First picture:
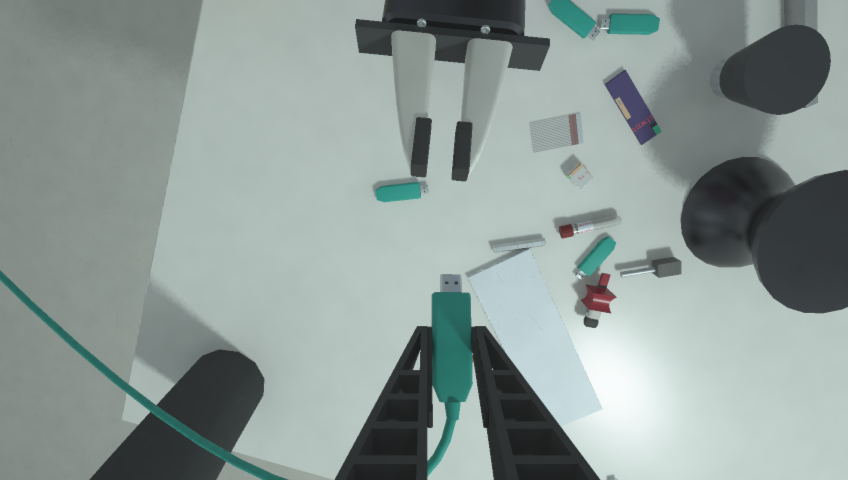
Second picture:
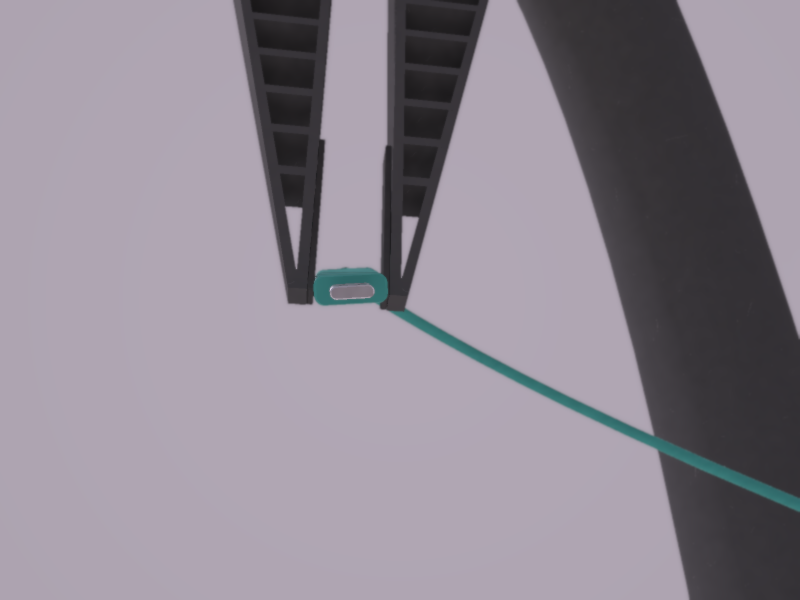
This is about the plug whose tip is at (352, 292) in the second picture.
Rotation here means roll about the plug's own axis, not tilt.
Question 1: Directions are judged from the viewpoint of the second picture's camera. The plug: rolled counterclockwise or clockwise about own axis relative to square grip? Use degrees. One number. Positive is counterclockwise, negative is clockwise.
7
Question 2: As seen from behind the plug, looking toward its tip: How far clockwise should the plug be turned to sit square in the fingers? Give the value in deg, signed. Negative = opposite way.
-7
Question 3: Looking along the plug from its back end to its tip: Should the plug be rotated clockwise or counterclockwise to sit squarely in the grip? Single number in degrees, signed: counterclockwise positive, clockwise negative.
7
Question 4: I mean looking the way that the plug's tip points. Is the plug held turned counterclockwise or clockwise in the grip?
clockwise
